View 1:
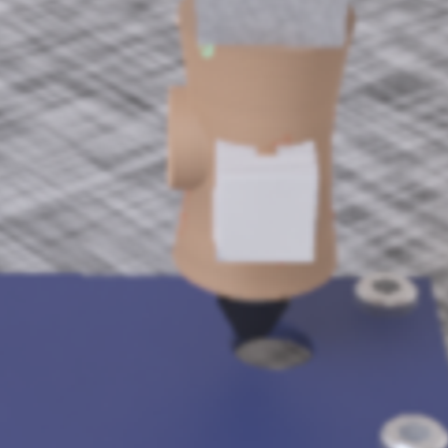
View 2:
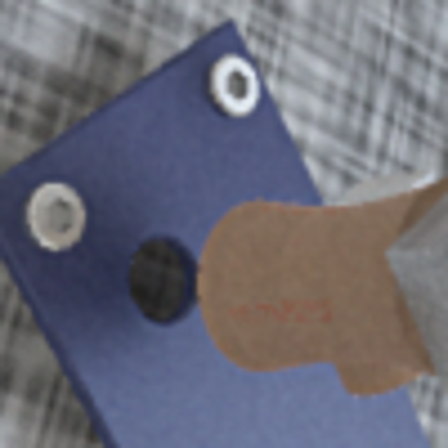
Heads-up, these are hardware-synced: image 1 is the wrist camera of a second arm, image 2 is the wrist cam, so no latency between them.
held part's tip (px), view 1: (251, 330)
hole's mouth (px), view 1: (273, 344)
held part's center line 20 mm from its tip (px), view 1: (260, 146)
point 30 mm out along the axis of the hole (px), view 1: (288, 64)
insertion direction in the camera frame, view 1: [-0.05, 0.79, 0.61]
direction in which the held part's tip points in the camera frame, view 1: [-0.05, 0.79, 0.61]
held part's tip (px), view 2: (208, 288)
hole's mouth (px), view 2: (164, 280)
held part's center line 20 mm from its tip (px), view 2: (350, 283)
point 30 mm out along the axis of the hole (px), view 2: (382, 270)
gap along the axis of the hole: 2.9 mm
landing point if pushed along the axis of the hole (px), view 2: (190, 289)
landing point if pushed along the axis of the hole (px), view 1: (250, 356)
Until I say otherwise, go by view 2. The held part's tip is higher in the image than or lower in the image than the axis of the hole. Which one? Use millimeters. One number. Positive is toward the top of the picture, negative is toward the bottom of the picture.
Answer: -1.0
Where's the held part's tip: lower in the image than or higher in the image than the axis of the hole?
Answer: lower
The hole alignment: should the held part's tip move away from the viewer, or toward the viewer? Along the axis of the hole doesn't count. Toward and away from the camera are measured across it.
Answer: toward
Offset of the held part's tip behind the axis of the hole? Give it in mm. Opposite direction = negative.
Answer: 3.1
